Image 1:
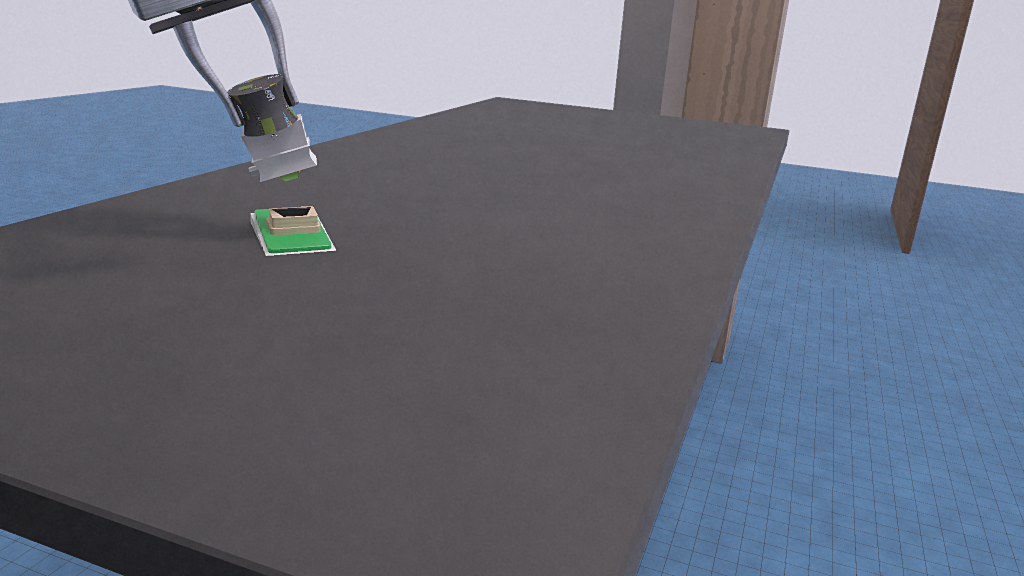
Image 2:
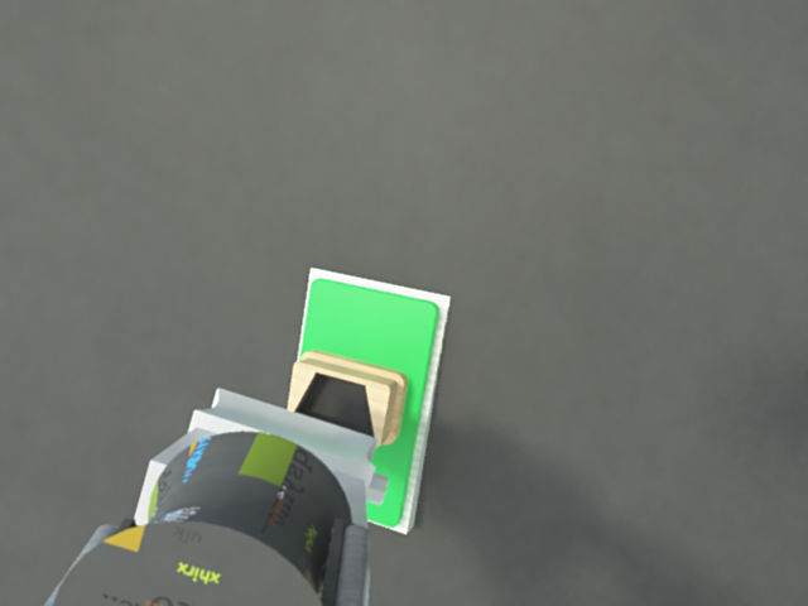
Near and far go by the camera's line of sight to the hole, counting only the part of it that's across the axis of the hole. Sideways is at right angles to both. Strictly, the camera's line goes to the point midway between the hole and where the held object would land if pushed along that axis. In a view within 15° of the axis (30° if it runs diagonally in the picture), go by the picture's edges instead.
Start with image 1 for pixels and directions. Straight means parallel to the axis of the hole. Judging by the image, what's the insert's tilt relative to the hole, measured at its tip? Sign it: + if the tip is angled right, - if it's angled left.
19°

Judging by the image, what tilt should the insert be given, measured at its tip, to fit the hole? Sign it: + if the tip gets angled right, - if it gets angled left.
-19°

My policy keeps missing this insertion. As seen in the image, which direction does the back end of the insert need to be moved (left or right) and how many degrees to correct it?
Right, 19 degrees

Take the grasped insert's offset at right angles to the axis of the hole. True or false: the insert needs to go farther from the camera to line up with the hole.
False

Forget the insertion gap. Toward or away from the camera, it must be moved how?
Toward the camera

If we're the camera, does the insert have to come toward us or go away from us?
toward us

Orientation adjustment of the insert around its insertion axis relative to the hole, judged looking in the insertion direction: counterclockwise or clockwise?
counterclockwise

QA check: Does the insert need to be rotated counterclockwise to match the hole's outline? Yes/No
Yes
